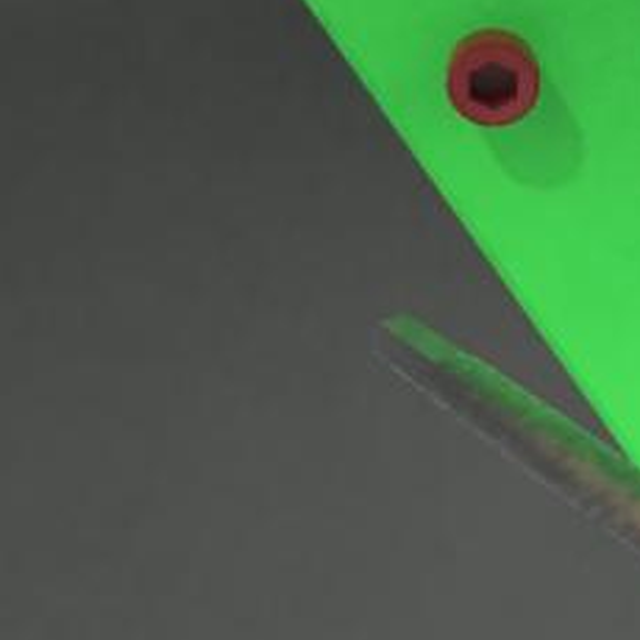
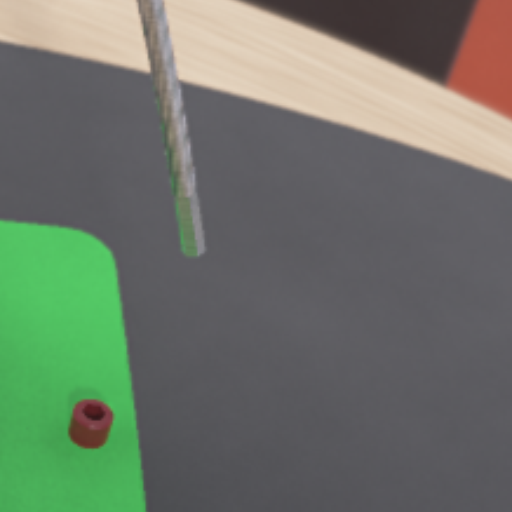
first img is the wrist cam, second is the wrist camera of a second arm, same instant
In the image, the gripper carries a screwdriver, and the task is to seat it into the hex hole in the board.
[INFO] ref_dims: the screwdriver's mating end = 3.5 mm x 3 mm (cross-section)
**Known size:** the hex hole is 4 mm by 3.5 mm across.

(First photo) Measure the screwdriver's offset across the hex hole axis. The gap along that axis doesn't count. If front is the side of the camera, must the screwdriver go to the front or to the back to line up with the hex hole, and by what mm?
To the front, 9.5 mm.
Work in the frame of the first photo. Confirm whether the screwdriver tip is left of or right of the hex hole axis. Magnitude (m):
left, 0.0051 m
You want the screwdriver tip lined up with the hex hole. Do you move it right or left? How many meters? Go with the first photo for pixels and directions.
right, 0.0051 m
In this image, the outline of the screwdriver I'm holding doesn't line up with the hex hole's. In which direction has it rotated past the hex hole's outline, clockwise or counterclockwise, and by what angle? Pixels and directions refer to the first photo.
Clockwise, 19°.
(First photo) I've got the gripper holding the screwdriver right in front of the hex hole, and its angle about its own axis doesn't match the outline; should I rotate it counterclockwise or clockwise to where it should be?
Rotate it 19° counterclockwise.
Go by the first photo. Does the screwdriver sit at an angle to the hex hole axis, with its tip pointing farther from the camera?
yes
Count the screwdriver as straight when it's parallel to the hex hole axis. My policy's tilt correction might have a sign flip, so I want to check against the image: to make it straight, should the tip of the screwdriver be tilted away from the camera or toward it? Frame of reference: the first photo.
The tip should be tilted toward the camera.
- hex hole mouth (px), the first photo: [493, 85]
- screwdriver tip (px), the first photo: [396, 338]
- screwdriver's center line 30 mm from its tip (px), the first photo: [600, 481]
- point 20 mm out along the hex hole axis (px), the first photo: [493, 156]
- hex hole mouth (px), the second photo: [93, 412]
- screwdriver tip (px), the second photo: [194, 252]
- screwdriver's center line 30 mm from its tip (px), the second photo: [161, 59]
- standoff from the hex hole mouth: 0.0304 m
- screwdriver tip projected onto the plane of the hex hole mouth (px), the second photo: [148, 397]
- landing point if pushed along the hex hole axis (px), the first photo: [414, 198]
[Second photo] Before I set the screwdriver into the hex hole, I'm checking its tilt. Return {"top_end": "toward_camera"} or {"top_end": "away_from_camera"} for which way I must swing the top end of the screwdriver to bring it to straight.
{"top_end": "toward_camera"}
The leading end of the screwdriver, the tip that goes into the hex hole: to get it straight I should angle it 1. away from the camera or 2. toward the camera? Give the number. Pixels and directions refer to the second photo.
1
